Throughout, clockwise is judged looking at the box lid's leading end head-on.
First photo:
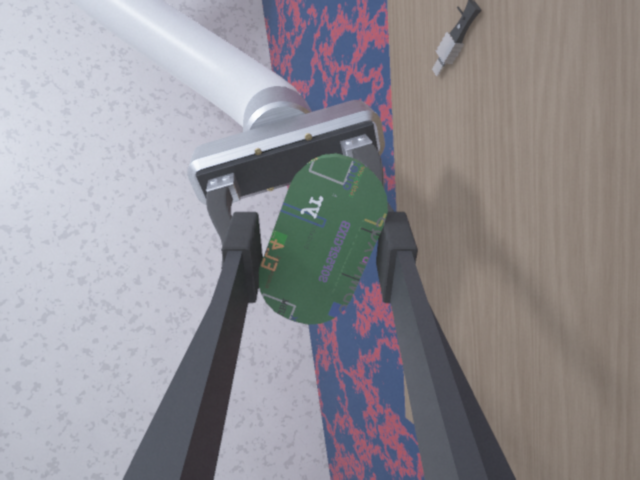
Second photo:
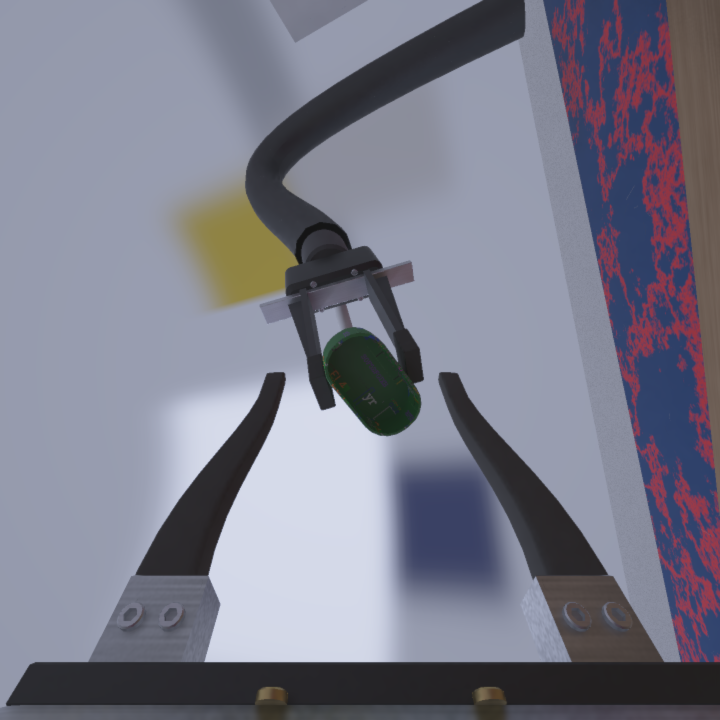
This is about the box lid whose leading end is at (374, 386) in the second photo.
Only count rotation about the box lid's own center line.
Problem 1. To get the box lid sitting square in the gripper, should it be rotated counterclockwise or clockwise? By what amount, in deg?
21 degrees clockwise
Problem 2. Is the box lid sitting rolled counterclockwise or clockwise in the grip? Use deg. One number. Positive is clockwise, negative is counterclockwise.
-21
